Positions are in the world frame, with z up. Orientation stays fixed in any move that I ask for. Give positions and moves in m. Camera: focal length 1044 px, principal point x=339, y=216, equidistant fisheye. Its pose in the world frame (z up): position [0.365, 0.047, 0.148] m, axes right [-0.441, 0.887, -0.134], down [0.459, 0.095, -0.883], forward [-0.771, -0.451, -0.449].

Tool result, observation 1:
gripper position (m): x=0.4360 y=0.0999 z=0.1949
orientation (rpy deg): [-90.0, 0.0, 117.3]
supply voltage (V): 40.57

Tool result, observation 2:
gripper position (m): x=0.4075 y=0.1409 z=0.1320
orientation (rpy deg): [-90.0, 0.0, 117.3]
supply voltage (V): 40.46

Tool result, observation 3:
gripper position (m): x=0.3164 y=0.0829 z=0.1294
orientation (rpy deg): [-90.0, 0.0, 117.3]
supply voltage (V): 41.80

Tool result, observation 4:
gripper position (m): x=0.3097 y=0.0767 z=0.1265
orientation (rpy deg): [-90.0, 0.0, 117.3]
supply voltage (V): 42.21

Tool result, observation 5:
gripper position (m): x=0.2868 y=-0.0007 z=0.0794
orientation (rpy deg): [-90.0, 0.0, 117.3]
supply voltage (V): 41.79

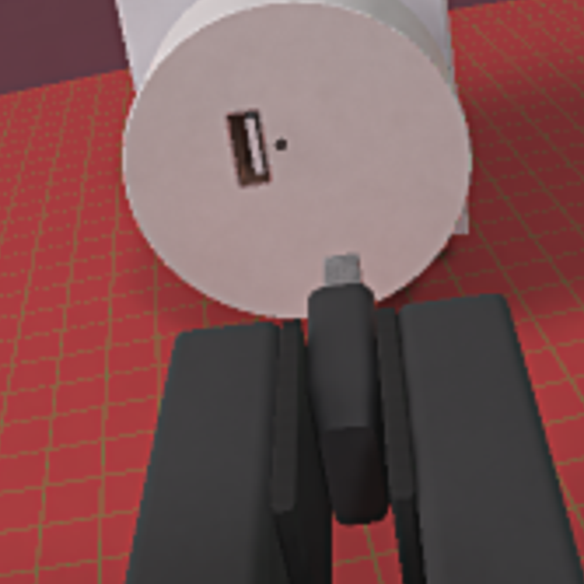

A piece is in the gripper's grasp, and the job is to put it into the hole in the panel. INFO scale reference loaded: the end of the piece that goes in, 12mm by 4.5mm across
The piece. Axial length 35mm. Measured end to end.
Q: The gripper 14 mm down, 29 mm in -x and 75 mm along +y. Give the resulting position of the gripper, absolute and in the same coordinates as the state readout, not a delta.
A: x=0.2578 y=0.0743 z=0.0654
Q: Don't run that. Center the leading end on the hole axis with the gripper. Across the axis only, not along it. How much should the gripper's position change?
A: x=0.0065 y=-0.0127 z=0.0049
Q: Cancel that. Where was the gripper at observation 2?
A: x=0.4075 y=0.1409 z=0.1320
